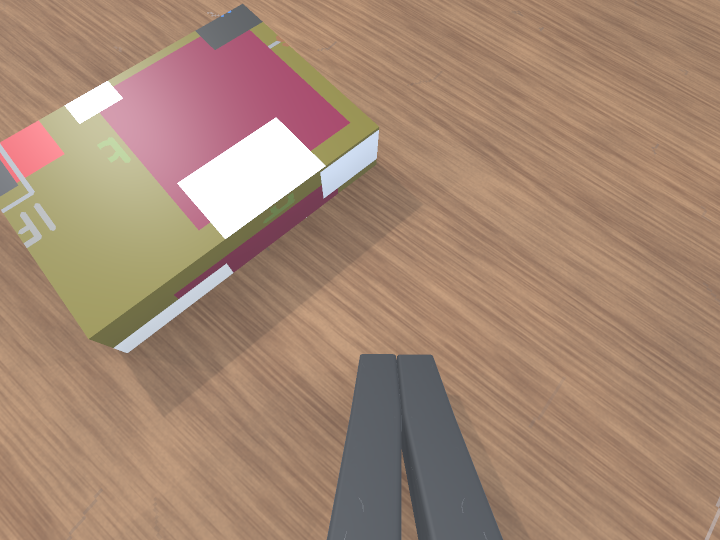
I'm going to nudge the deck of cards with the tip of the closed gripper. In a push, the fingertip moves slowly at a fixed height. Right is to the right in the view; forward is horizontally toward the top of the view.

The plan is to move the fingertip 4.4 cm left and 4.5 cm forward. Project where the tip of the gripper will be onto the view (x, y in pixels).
(236, 209)

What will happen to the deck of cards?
It slides along with almost no turn.

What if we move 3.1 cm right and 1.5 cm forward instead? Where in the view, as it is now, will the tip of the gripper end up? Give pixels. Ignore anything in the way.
(511, 312)

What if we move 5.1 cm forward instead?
(390, 191)

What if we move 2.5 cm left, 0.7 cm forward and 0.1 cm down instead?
(297, 343)
